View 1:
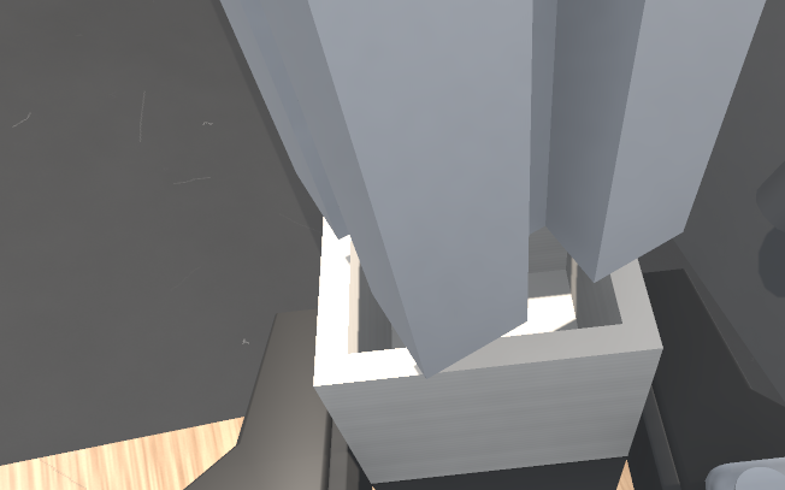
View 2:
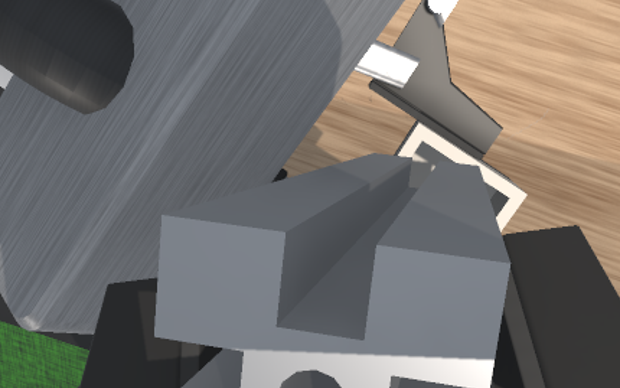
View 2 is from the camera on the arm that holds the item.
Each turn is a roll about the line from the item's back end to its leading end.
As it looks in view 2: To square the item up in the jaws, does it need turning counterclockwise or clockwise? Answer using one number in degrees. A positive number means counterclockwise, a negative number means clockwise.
+13.8
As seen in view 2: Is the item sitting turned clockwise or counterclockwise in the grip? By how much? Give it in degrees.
13.8° clockwise
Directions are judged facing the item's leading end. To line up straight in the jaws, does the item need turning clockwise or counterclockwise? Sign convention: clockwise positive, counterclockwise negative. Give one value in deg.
+13.8
